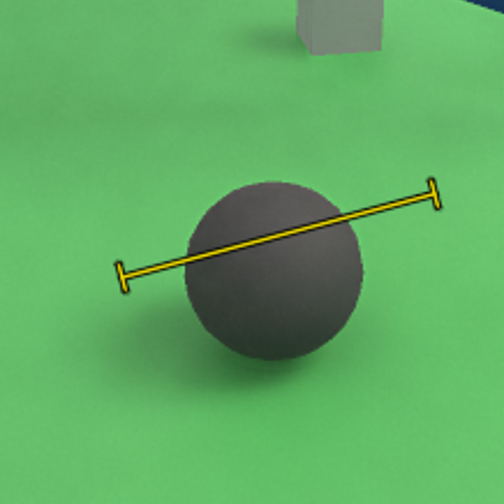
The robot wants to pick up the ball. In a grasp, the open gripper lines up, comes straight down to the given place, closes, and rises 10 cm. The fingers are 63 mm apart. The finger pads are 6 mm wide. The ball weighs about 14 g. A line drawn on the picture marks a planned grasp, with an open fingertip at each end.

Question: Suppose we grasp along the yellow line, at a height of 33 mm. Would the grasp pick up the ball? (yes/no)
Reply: no
